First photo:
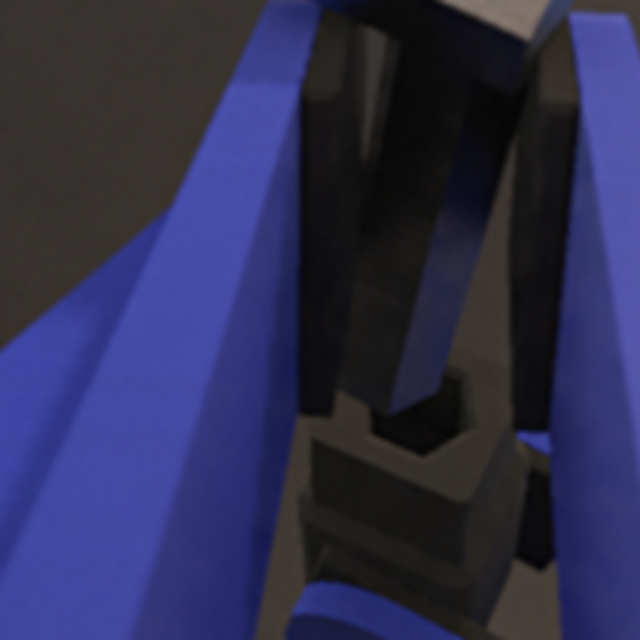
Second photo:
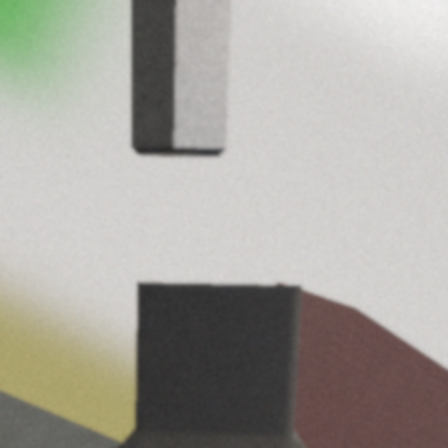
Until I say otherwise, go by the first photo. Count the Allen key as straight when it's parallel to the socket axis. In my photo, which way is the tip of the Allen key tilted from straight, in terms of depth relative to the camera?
Away from the camera

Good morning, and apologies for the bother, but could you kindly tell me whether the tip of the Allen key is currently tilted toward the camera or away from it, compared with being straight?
Away

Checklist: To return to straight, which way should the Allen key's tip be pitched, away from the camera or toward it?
The tip should be pitched 3° toward the camera.

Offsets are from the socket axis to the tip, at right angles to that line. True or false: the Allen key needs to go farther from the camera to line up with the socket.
True

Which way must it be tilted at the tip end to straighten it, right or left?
right

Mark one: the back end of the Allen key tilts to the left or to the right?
right

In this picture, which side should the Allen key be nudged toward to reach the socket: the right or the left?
It should be nudged toward the right.

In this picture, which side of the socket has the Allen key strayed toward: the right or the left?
It has strayed toward the left.

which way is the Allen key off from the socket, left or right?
left

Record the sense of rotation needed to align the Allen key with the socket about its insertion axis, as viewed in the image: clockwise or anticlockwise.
anticlockwise
